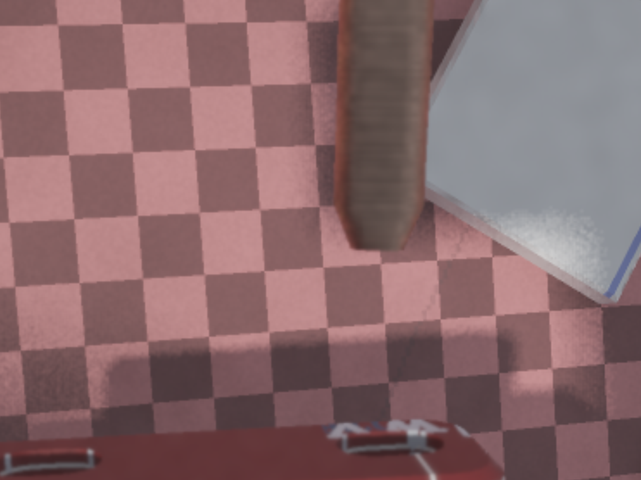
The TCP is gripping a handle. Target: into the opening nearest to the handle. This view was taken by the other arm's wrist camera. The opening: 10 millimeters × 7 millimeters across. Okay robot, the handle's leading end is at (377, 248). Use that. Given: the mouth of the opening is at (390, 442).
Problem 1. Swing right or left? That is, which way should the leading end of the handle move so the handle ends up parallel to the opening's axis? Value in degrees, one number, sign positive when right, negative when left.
+1.8
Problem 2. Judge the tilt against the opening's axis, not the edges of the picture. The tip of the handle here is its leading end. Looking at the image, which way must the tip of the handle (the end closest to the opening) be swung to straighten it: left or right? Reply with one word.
right
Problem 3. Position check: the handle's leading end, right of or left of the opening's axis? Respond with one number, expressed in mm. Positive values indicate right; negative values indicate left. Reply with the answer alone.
-1.4
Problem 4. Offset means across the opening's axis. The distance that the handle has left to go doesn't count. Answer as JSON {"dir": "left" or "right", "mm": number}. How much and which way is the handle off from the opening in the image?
{"dir": "left", "mm": 1.4}
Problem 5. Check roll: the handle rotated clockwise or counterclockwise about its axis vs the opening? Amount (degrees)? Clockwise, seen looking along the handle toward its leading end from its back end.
Clockwise, 9.8°
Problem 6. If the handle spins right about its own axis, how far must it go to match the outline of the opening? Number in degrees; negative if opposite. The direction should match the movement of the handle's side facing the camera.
+9.8
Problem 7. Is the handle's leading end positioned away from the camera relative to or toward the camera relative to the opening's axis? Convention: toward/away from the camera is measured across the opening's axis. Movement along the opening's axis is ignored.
Away
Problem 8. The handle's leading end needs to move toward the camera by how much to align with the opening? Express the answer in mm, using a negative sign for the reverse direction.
+5.1
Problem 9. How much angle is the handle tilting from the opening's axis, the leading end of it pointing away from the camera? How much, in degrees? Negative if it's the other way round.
-0.5
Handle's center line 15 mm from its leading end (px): (383, 79)
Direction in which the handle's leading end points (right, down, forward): [-0.01, 0.96, 0.27]
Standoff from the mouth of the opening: 17.3 mm
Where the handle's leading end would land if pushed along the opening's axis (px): (375, 426)
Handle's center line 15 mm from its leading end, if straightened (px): (378, 79)
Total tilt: 1.9°
